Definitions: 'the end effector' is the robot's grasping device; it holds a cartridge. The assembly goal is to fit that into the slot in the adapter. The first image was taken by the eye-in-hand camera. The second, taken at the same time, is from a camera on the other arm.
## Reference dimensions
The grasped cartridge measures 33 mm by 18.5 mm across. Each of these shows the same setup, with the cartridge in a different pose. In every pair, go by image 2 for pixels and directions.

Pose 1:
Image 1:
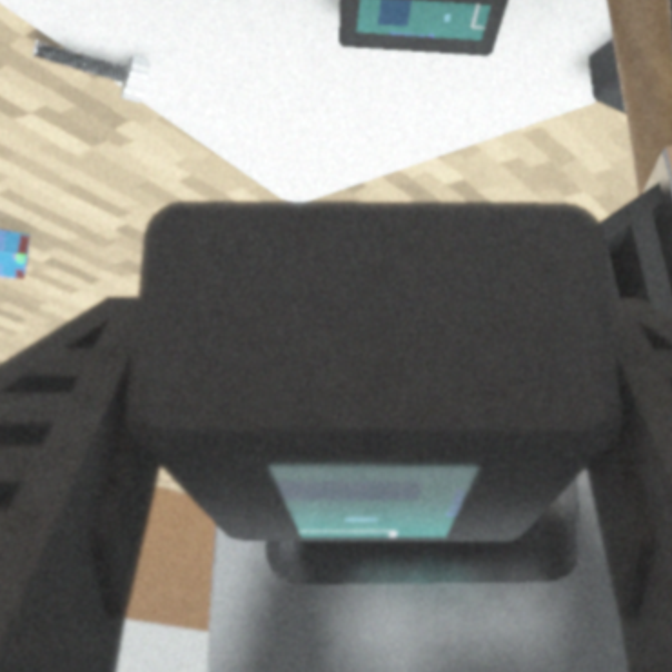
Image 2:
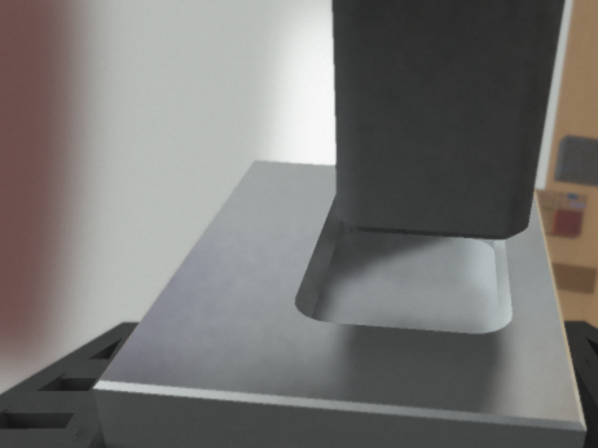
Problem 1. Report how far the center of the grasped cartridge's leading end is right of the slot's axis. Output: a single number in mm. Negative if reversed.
2

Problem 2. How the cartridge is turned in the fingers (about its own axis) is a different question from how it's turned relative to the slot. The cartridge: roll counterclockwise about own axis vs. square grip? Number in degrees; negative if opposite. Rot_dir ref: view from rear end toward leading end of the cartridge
0

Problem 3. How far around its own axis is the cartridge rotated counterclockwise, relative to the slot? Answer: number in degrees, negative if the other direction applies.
0

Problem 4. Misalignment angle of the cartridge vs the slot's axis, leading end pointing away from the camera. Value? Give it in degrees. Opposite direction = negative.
7

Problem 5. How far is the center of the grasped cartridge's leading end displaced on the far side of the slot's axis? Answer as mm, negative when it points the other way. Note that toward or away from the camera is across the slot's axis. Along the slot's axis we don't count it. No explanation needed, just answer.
4

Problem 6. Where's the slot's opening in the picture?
(411, 243)

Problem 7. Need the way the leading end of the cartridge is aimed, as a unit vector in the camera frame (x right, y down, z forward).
[0.00, 0.78, 0.63]

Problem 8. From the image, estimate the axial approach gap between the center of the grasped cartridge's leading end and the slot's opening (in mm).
8

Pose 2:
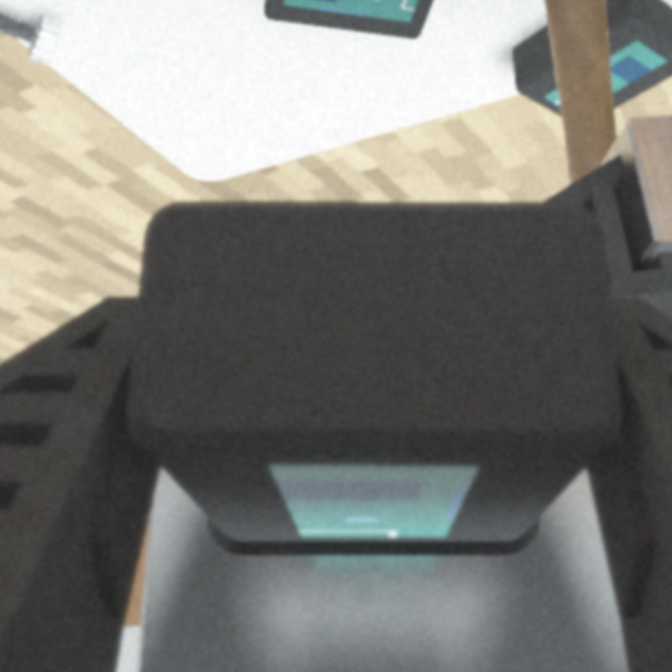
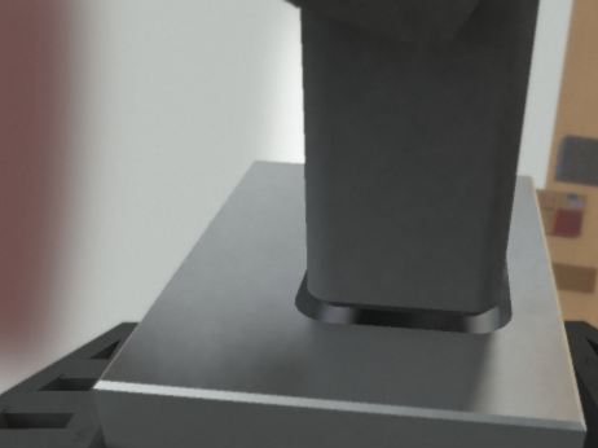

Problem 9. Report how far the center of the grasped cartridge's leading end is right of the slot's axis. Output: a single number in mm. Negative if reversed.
0

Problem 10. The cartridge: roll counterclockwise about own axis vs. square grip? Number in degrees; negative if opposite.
0

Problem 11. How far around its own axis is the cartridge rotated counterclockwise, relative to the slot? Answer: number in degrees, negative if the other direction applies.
0

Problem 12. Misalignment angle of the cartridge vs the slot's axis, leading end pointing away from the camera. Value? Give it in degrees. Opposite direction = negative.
0

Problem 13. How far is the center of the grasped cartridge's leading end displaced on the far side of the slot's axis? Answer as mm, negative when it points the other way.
0

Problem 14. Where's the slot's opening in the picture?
(411, 243)

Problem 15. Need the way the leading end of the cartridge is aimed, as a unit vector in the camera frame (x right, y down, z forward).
[-0.02, 0.85, 0.53]

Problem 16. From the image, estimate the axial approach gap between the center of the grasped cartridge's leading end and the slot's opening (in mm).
0

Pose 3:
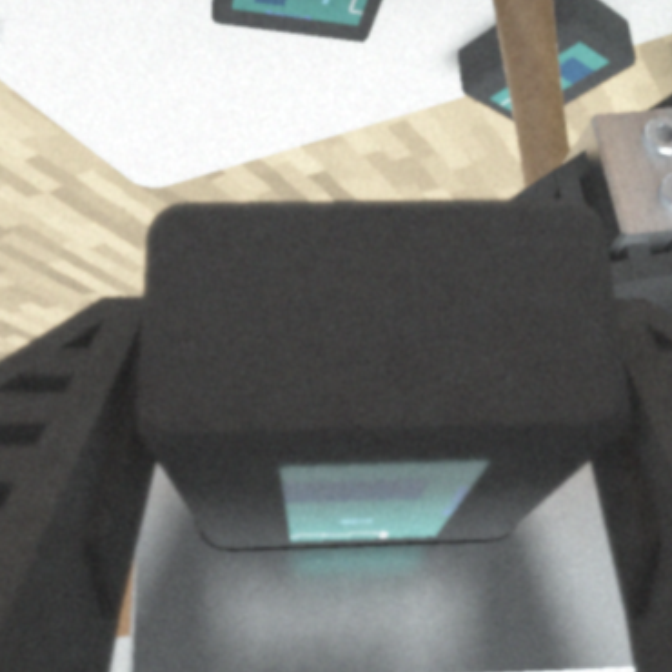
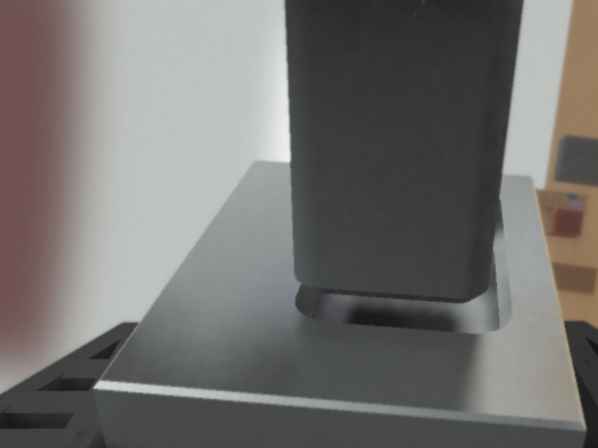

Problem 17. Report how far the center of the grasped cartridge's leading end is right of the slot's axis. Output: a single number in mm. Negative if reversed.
-1

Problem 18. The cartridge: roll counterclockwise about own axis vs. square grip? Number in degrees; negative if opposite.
2

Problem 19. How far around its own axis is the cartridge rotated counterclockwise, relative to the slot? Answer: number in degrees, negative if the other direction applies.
0

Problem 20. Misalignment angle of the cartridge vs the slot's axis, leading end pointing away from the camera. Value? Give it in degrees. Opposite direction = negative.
0

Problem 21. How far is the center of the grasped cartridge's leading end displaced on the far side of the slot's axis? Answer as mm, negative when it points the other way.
0

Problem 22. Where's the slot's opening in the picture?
(411, 243)

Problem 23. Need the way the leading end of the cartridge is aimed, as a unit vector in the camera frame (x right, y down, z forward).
[-0.02, 0.84, 0.54]

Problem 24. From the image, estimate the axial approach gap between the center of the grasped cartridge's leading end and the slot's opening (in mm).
2
